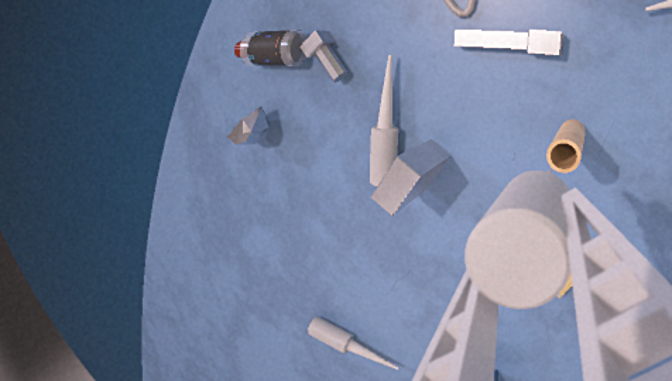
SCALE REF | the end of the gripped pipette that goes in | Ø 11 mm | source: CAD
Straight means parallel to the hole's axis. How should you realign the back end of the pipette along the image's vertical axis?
Tilt it down

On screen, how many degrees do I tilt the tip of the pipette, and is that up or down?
4°, up

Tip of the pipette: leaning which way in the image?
Left

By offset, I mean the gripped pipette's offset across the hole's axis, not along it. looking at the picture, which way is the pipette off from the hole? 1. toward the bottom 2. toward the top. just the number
2

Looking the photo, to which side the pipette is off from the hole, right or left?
Left
